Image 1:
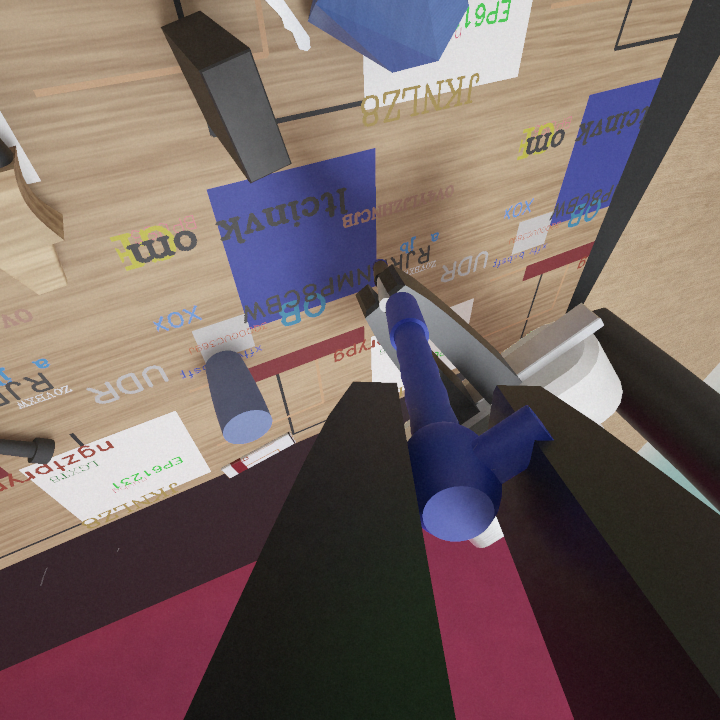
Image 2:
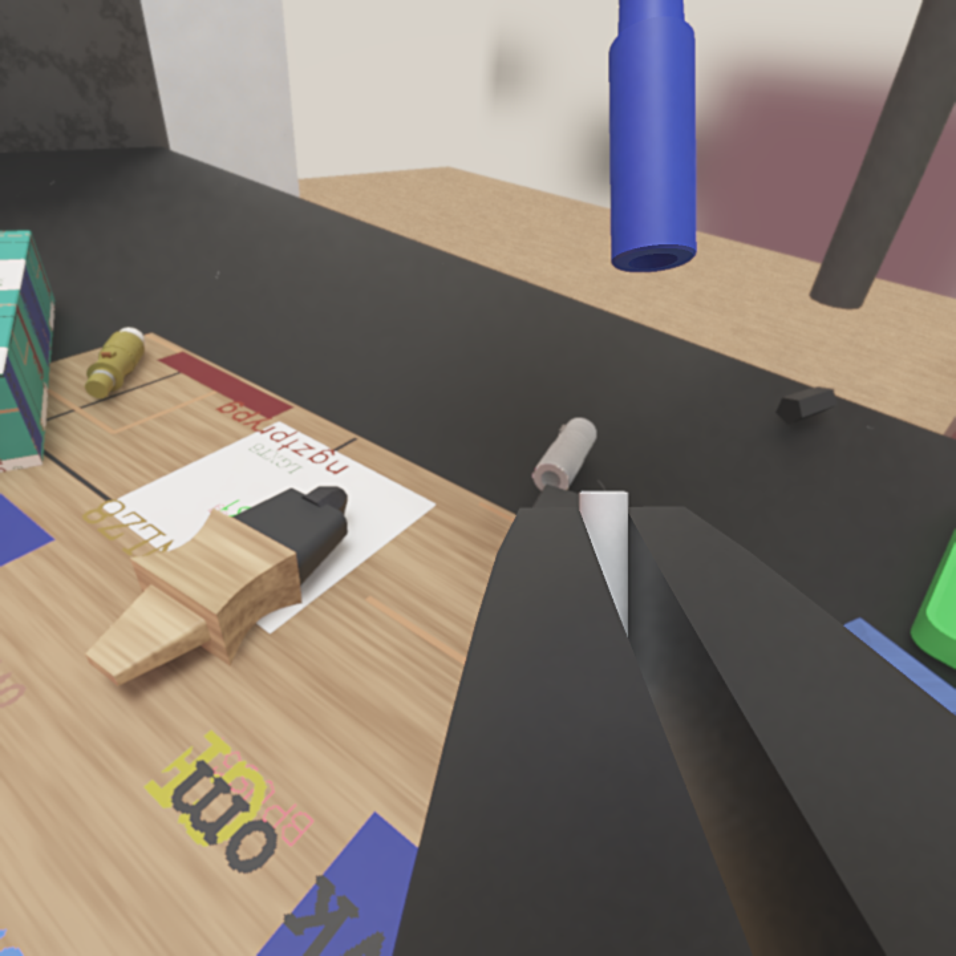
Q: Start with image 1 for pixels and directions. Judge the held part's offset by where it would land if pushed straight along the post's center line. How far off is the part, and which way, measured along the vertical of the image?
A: 6.2 mm toward the top

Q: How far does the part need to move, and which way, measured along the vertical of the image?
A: 6.2 mm toward the bottom

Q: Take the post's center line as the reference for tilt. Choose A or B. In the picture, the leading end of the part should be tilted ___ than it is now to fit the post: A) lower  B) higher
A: A

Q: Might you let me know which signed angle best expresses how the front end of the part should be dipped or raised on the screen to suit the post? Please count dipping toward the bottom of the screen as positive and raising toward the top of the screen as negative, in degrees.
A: +2°

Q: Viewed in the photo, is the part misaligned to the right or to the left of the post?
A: Right

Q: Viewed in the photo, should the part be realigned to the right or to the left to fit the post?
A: Left
